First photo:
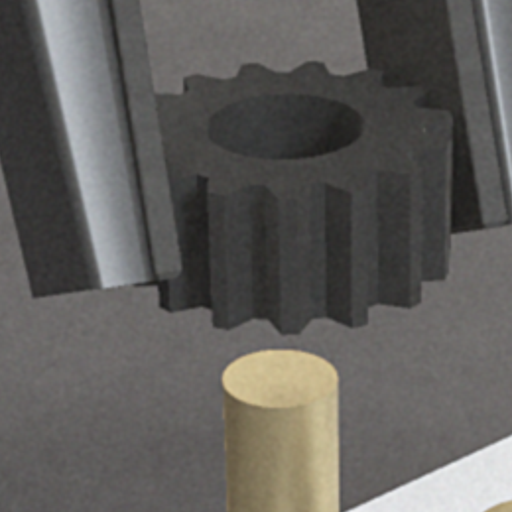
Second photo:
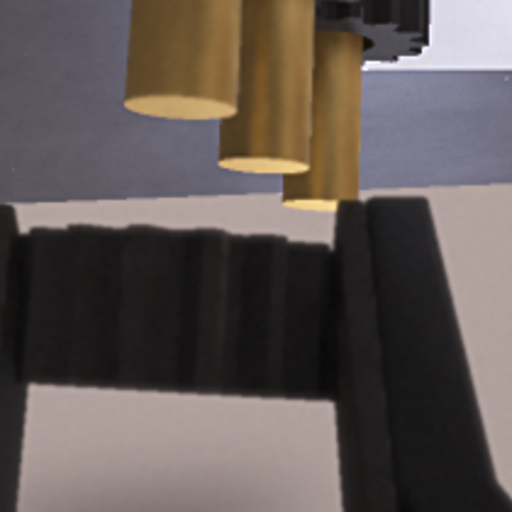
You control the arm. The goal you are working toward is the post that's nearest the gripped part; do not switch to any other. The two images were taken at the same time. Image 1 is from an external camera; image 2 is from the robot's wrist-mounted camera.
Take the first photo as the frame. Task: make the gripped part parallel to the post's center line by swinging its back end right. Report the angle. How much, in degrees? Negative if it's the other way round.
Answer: 0.1
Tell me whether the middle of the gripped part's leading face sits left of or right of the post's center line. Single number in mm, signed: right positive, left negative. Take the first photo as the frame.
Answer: 0.8
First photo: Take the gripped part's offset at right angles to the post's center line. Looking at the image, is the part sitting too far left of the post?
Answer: No
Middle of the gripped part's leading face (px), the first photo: (287, 256)
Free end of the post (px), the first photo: (280, 378)
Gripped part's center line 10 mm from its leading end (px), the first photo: (285, 143)
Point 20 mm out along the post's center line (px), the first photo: (275, 158)
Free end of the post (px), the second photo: (180, 108)
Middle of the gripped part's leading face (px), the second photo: (182, 244)
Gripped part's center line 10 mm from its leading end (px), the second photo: (174, 372)
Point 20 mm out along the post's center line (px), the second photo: (164, 356)
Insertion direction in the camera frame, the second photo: [0.05, -0.96, 0.29]
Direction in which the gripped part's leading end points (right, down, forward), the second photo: [0.06, -0.96, 0.29]
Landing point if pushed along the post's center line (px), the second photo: (190, 108)
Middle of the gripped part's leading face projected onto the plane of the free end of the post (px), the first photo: (289, 375)
